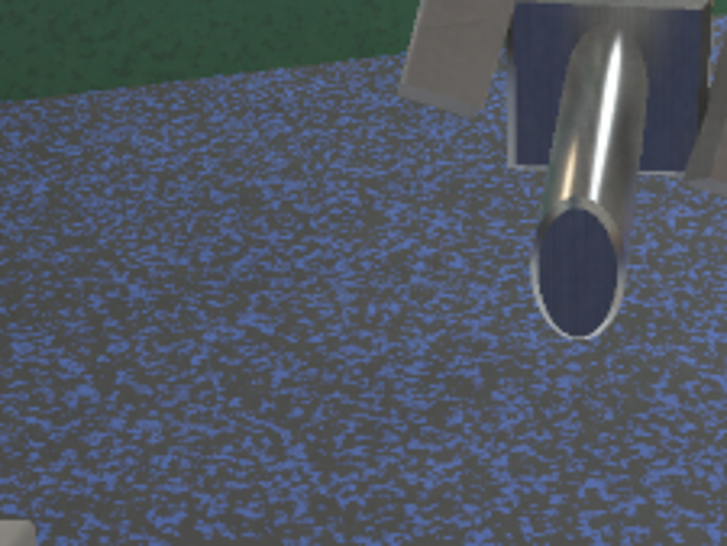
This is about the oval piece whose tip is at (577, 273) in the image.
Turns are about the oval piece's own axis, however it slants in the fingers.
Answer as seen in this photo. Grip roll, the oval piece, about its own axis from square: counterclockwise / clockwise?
Counterclockwise
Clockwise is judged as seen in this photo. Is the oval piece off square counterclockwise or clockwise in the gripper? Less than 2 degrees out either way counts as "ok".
Counterclockwise
